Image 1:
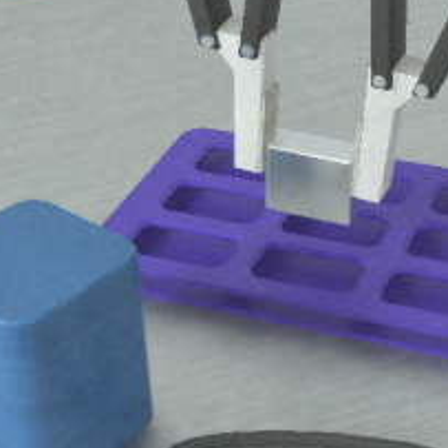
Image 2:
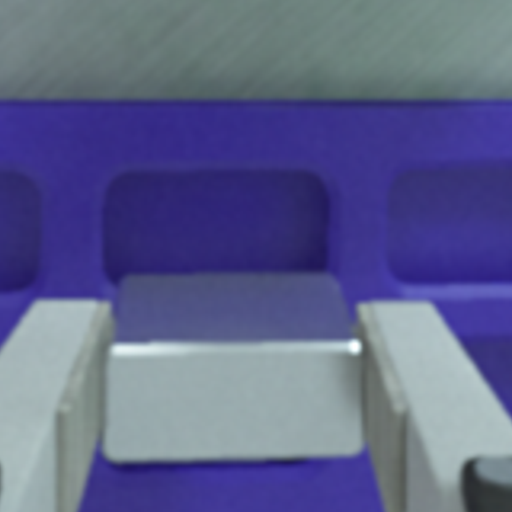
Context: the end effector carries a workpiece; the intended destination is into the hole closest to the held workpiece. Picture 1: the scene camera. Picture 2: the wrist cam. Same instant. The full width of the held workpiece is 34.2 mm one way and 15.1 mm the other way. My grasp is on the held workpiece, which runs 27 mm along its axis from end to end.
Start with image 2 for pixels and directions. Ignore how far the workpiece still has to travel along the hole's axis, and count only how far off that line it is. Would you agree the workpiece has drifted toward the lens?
No

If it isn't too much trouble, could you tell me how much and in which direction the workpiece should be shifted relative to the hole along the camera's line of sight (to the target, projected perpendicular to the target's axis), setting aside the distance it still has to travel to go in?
8 mm toward the camera

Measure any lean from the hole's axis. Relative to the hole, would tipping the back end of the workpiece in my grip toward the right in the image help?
Yes

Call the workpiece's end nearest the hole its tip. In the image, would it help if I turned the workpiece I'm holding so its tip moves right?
No

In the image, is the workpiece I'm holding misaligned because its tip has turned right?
Yes
